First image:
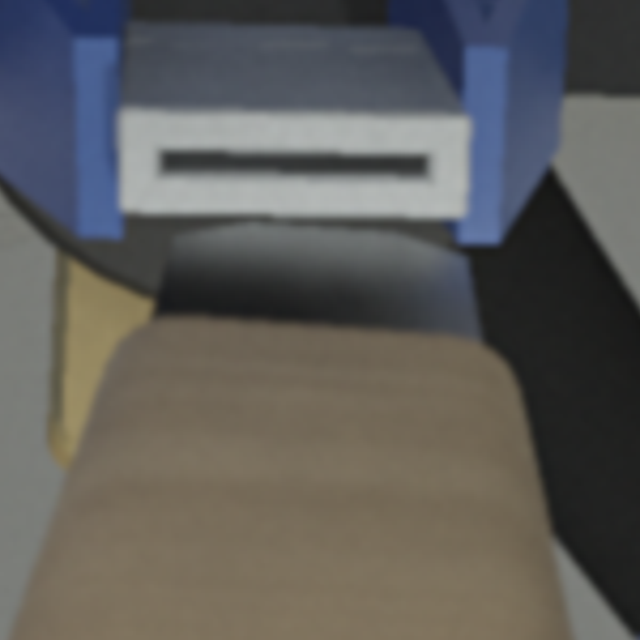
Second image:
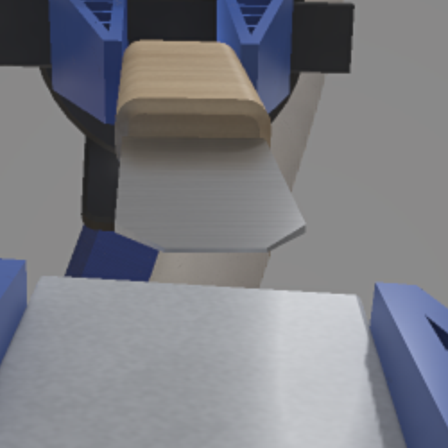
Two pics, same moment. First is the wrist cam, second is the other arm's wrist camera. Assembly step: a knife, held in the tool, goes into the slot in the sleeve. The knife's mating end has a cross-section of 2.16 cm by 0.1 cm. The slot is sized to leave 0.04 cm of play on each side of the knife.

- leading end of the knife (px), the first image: [322, 230]
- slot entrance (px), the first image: [295, 164]
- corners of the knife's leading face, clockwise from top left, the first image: [251, 222], [393, 232], [392, 239], [250, 228]
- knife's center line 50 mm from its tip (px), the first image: [312, 406]
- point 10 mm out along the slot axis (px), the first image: [301, 190]
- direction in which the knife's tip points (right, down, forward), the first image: [-0.04, -0.41, 0.91]
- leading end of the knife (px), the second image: [215, 250]
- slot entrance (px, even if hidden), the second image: [199, 327]
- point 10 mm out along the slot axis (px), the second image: [201, 288]
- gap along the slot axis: 17 mm
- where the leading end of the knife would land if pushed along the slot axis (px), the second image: [213, 313]
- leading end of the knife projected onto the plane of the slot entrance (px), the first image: [310, 182]
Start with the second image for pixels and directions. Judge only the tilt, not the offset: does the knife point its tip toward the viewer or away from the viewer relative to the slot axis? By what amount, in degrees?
toward, 1 deg
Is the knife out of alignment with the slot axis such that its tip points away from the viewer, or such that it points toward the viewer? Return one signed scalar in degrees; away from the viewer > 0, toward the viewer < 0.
-1
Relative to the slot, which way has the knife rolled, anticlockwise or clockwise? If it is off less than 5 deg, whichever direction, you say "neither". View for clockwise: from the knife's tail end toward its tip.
neither
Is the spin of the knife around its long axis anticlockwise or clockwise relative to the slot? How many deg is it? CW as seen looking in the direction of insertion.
clockwise, 2 deg
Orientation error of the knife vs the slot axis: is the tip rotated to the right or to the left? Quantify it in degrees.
right, 4 deg
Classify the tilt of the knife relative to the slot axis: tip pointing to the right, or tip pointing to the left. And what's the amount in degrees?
right, 4 deg
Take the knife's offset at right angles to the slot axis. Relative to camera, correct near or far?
Far
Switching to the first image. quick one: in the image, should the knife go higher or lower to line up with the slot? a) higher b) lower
a
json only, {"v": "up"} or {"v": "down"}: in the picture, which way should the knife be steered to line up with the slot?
{"v": "up"}
